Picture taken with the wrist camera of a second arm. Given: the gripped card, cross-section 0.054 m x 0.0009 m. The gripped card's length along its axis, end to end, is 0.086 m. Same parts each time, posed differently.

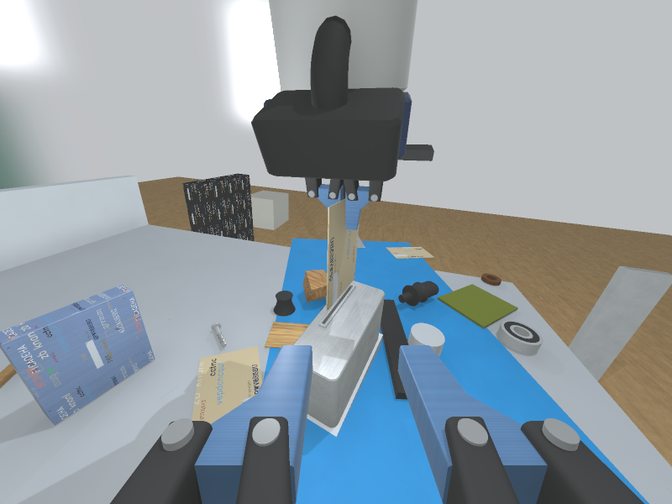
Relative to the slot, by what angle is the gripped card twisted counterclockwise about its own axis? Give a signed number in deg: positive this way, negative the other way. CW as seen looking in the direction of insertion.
0
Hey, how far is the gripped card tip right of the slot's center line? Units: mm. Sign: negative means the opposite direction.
2
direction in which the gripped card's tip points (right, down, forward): [-0.03, 0.89, 0.46]
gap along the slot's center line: 8 mm

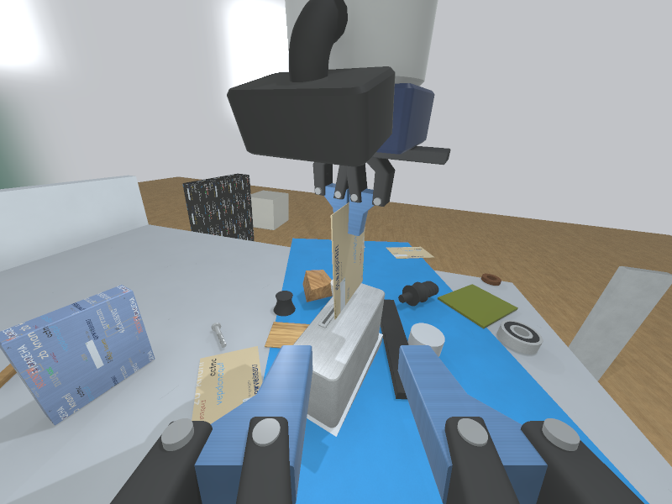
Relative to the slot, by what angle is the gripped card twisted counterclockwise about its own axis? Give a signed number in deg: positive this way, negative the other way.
0
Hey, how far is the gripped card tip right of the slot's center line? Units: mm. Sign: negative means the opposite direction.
10
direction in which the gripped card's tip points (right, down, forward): [0.02, 0.86, 0.51]
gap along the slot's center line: 11 mm

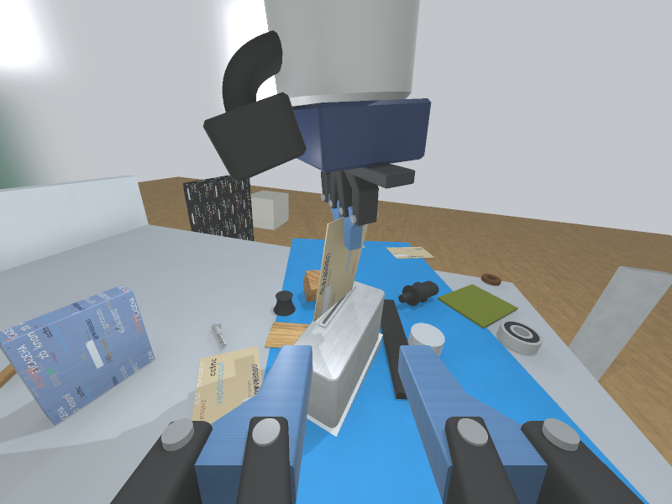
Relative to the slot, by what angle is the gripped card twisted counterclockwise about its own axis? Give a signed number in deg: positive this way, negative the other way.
-9
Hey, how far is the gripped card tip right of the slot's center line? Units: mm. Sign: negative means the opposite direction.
-4
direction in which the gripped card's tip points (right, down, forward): [-0.15, 0.83, 0.53]
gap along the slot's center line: 4 mm

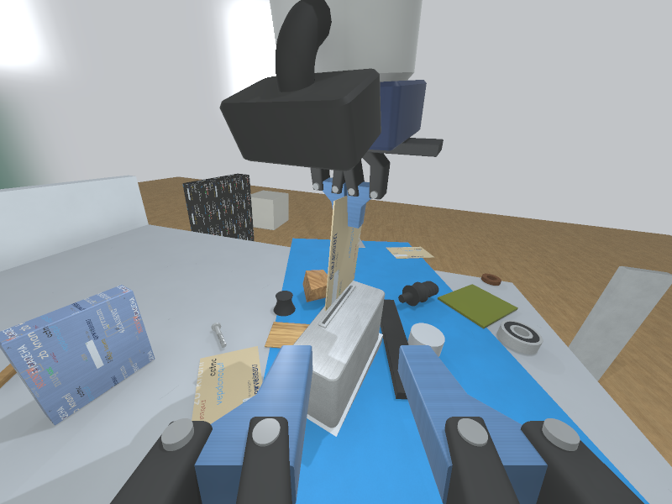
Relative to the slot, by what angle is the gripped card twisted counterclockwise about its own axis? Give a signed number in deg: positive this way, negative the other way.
0
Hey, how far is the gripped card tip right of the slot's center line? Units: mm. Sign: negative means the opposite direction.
2
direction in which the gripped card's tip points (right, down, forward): [-0.08, 0.89, 0.45]
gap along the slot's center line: 14 mm

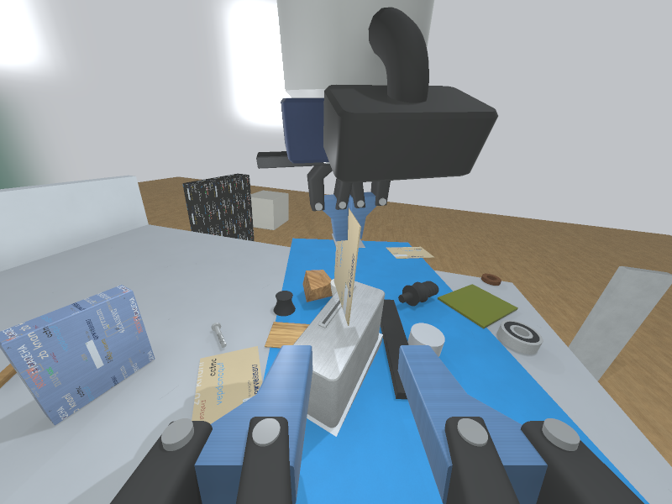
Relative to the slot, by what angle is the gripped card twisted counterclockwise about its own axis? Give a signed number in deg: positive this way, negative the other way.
40
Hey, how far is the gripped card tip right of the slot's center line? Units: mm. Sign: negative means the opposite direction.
2
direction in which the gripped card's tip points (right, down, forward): [-0.05, 0.84, 0.54]
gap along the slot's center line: 7 mm

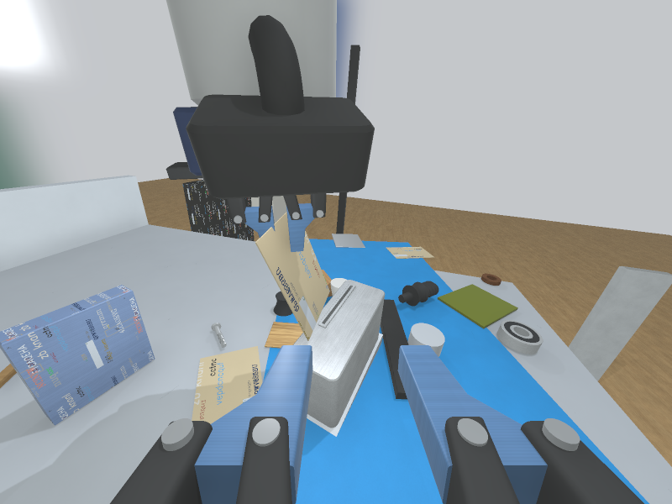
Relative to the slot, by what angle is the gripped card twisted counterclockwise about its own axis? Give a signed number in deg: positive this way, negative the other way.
12
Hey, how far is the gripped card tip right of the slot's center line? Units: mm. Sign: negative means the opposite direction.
-16
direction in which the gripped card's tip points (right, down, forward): [0.29, 0.83, 0.48]
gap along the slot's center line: 4 mm

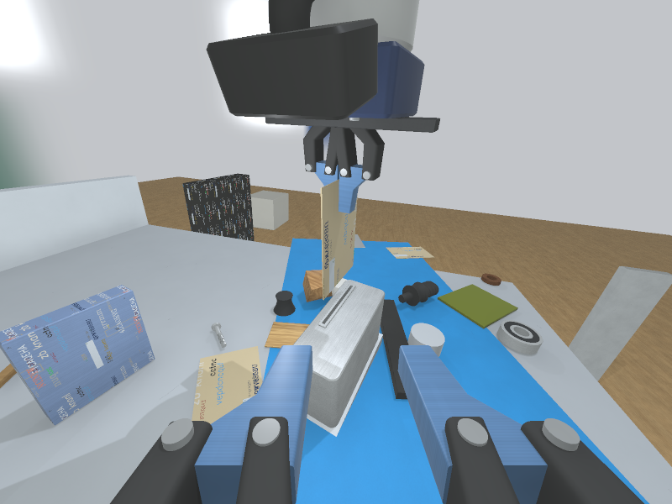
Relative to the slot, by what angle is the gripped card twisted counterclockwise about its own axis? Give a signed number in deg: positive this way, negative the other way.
0
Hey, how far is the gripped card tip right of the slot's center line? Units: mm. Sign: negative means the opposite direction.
0
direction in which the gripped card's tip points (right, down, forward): [-0.01, 0.86, 0.51]
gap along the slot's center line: 25 mm
